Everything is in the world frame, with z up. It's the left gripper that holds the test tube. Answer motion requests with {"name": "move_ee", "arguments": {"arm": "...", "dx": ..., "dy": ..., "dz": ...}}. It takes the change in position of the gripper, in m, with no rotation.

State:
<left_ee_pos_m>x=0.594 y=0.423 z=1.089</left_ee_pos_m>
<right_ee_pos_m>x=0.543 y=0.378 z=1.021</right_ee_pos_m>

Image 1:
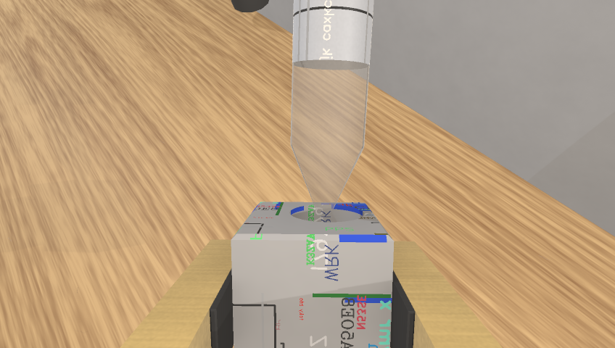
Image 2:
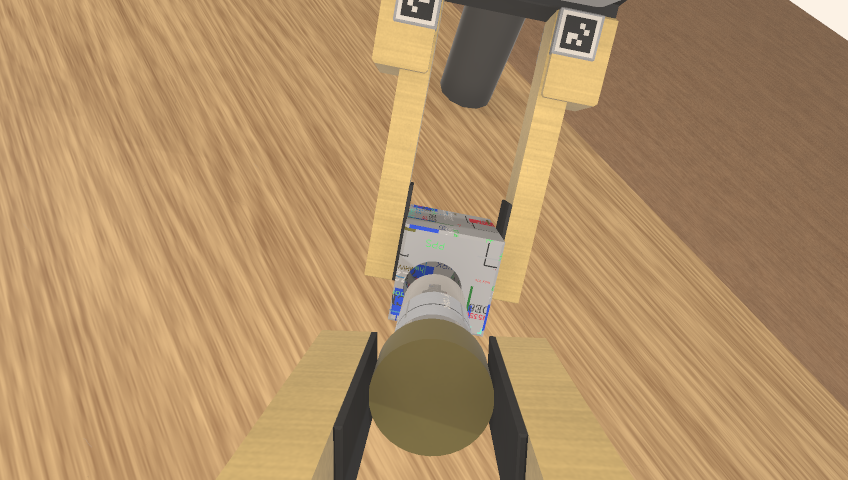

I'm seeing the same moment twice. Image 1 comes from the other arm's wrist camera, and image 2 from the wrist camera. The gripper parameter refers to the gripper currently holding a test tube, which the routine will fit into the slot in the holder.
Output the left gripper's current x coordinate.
0.594 m
